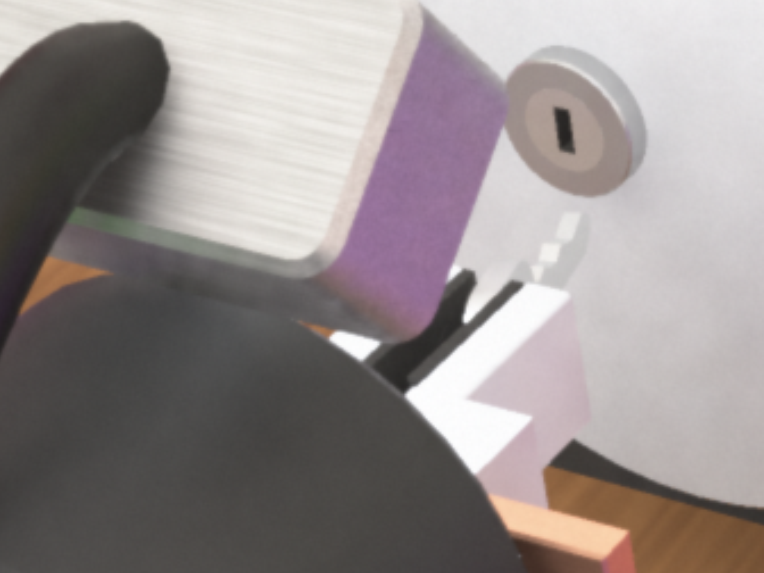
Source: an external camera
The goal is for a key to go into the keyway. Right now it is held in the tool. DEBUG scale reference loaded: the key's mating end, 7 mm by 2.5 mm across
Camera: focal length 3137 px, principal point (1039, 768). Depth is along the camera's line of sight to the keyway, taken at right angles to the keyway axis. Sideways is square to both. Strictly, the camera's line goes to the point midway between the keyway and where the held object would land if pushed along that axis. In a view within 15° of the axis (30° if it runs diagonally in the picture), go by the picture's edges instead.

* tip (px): (581, 220)
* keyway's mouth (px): (564, 130)
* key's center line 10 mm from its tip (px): (559, 253)
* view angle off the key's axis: 33°
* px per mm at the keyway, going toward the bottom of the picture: 7.2
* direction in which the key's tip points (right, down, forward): [0.19, -0.59, 0.78]
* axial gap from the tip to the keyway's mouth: 9 mm
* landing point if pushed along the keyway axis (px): (613, 190)
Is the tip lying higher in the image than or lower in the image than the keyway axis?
lower
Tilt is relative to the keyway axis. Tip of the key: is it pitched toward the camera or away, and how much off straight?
Away, 14°
